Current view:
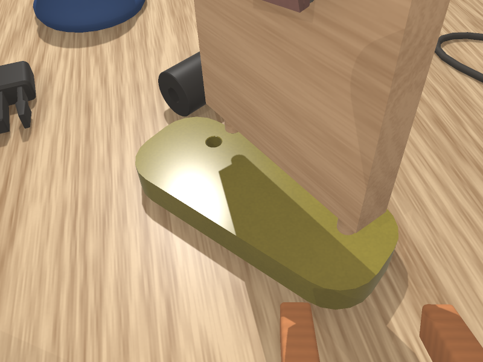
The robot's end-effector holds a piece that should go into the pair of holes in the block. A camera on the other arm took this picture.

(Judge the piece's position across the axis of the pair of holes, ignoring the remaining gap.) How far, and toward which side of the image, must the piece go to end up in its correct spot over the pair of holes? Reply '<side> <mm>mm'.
left 2.5mm
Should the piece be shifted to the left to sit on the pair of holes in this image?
Yes
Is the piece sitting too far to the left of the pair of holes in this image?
No
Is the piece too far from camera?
No
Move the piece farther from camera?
Yes
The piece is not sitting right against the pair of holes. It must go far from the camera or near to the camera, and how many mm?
Far from the camera, by 6.4 mm.
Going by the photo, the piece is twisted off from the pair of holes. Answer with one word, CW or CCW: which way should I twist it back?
CCW
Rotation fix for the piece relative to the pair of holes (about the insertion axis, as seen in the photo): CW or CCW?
CCW
